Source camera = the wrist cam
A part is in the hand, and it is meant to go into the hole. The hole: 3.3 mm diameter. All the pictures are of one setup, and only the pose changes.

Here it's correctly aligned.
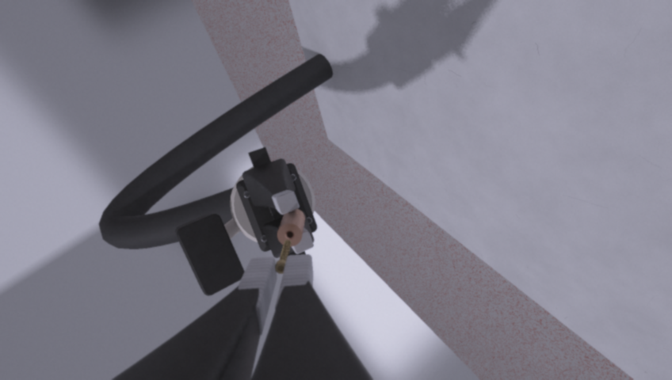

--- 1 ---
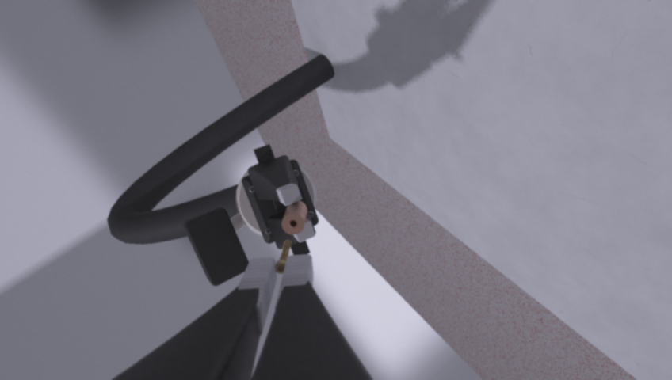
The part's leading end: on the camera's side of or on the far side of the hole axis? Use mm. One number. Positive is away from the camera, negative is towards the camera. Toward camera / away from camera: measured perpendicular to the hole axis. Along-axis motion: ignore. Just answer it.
0

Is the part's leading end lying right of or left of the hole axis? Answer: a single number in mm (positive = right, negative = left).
0

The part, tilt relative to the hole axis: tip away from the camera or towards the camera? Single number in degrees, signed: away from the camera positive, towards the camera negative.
0

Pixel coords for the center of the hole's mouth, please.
(293, 224)

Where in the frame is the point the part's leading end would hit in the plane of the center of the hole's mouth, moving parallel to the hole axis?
(292, 224)

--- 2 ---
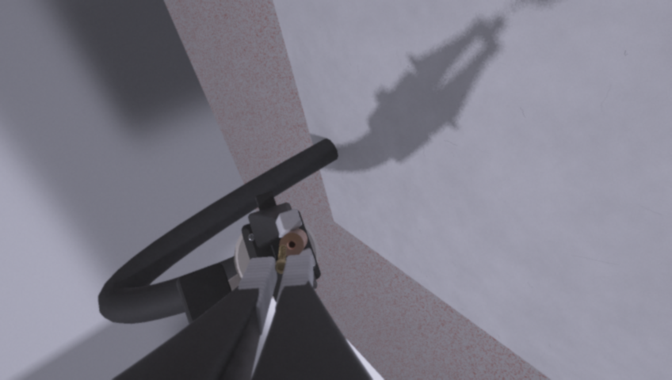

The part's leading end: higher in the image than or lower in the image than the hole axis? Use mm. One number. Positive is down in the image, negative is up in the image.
0

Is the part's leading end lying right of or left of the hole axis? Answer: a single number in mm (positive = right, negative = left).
-3

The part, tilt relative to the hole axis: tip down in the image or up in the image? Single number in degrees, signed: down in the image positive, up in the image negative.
-9

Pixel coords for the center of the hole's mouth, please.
(291, 244)

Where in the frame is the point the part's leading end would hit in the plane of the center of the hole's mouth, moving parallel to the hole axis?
(285, 245)

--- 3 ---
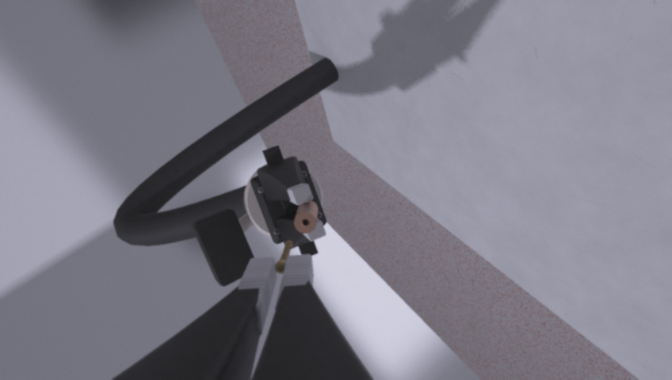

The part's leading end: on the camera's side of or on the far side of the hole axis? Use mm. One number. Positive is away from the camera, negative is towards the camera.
2

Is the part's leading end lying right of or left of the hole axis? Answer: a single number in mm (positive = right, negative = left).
-5

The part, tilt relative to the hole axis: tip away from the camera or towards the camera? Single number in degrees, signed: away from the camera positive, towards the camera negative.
0

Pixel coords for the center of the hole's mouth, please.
(305, 223)

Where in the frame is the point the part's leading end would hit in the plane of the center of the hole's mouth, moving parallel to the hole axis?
(294, 224)

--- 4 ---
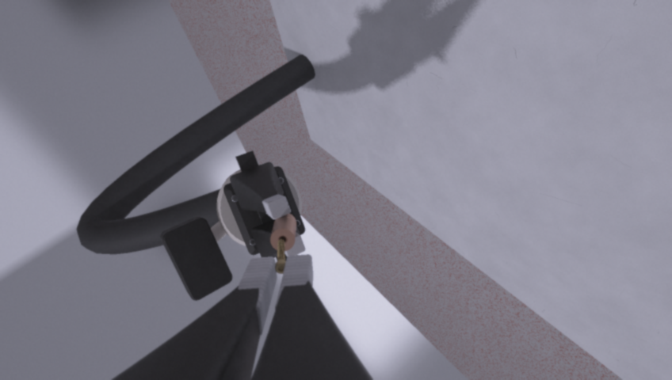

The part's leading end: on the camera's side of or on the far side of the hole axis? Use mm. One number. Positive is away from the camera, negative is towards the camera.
-3

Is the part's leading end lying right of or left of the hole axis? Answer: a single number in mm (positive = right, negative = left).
-1

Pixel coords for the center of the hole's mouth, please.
(282, 240)

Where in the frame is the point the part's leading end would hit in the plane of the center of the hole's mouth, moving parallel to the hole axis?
(282, 233)
